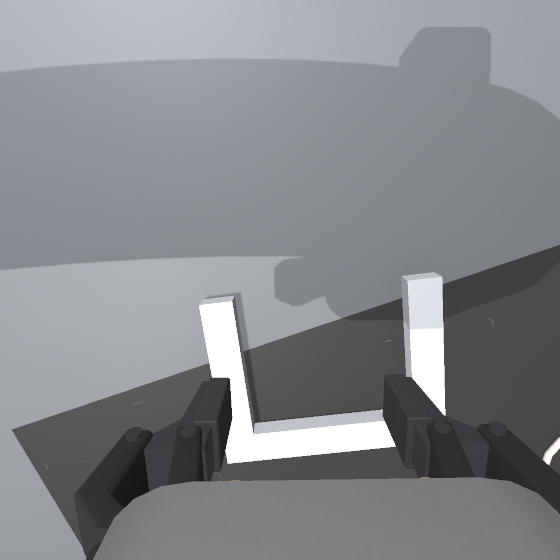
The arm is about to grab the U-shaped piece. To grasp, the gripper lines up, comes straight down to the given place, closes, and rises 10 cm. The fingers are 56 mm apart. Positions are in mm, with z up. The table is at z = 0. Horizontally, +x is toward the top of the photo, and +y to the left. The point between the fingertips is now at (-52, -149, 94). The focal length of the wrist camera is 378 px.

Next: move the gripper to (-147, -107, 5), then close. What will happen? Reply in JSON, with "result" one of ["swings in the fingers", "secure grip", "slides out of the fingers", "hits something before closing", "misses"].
{"result": "hits something before closing"}

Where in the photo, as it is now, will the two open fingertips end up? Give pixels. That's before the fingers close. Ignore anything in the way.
(189, 453) and (274, 452)

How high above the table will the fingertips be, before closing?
5 mm

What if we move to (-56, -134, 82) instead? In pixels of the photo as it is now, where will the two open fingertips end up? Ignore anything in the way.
(197, 390) and (336, 388)

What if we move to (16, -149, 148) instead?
(182, 227) and (481, 220)
